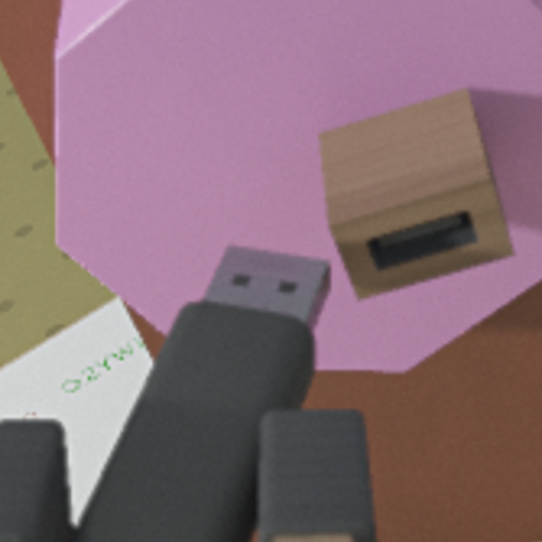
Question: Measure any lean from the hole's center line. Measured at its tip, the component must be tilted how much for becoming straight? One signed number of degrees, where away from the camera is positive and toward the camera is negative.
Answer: +3°

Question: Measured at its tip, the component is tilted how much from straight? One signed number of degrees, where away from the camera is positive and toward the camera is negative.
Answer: -3°

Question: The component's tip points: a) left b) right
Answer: b

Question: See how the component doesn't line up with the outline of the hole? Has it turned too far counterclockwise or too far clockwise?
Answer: clockwise

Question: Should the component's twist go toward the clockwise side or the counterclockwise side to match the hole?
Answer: counterclockwise

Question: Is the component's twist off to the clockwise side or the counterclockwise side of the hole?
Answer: clockwise

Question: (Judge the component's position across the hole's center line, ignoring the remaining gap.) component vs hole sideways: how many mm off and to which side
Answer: 16.4 mm, left

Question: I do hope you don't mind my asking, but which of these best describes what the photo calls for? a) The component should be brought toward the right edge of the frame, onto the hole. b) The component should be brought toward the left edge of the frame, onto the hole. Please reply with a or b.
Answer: a
